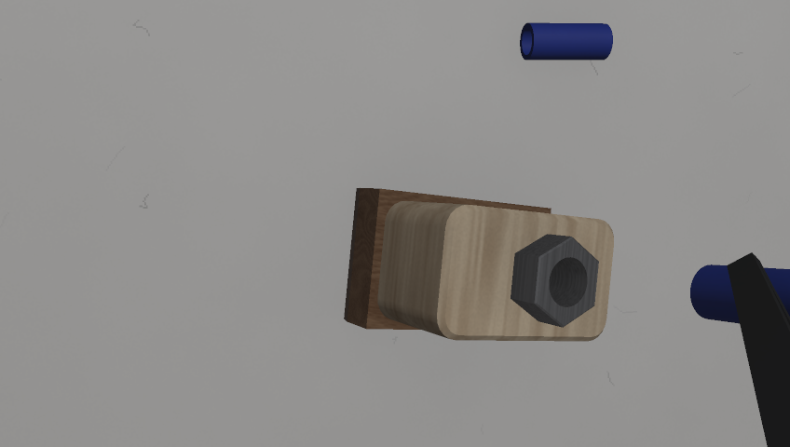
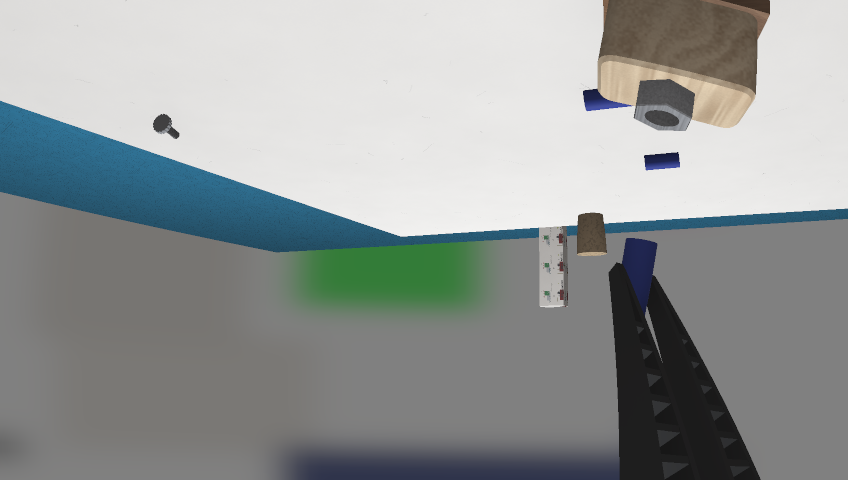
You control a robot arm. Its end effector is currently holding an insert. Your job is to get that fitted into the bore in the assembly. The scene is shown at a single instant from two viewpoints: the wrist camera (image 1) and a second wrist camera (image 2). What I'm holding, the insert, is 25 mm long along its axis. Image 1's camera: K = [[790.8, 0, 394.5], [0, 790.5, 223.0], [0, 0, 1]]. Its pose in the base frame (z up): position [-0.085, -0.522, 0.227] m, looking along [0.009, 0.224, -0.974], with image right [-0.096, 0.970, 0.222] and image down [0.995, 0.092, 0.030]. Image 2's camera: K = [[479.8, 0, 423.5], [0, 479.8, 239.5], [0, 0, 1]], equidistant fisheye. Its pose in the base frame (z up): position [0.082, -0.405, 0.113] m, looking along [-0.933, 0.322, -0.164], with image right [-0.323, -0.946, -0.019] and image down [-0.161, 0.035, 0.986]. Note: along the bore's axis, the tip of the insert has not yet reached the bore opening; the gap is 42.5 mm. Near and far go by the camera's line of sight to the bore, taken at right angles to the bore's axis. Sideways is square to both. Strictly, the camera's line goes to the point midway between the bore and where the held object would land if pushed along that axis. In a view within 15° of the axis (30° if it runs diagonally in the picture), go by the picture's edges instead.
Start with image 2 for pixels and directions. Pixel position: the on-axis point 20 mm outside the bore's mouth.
(652, 172)
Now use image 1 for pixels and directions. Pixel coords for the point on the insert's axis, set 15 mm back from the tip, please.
(775, 298)
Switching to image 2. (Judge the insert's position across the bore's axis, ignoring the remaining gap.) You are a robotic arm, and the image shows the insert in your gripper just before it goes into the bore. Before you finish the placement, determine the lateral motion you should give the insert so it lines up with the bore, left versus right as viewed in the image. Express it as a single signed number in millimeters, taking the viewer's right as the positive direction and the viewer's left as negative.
-1.2 mm
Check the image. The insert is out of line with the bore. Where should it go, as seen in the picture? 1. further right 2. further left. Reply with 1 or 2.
2
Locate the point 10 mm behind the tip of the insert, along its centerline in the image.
(636, 271)
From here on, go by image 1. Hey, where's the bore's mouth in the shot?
(568, 282)
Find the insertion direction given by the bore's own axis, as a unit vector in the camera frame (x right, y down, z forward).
[-0.49, -0.05, 0.87]
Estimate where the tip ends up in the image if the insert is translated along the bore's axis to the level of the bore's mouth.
(565, 269)
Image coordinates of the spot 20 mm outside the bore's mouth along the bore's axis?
(629, 292)
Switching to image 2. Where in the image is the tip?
(641, 241)
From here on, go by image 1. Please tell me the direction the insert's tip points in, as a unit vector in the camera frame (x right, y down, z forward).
[-0.42, 0.00, 0.91]
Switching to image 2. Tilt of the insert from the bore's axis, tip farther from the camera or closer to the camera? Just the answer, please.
Closer
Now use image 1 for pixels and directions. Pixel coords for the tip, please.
(710, 291)
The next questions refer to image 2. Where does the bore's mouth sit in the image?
(661, 118)
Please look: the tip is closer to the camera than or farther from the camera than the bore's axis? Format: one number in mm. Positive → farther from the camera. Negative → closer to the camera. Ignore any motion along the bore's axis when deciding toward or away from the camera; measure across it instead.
3.2
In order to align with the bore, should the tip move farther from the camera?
No
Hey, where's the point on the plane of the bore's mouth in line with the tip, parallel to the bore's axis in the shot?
(664, 123)
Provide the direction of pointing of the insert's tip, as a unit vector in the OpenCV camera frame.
[0.20, -0.98, 0.05]
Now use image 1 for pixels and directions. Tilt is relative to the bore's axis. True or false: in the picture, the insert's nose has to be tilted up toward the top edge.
True
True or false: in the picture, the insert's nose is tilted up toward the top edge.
False
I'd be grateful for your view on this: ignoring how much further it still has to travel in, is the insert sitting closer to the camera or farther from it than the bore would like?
closer
